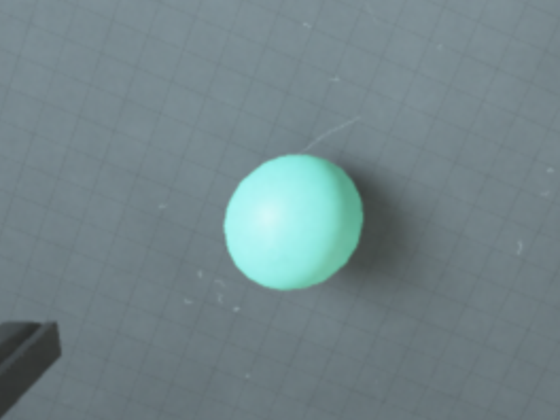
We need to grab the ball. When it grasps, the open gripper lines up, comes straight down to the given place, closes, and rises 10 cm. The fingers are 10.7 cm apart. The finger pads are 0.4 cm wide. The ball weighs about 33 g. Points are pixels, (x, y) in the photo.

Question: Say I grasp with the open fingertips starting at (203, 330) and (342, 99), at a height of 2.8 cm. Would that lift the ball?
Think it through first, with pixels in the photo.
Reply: Way in: clear.
The fingers overlap it by 1.9 cm from their tips.
Width at the pads: 4.3 cm
Once gripped, the pads press on it about 20° from head-on.
Weight: about 33 g
Center of mass: (295, 220), 0.8 cm horizontally from the middle of where it's gripped
The pads can hold that.
Answer: Yes
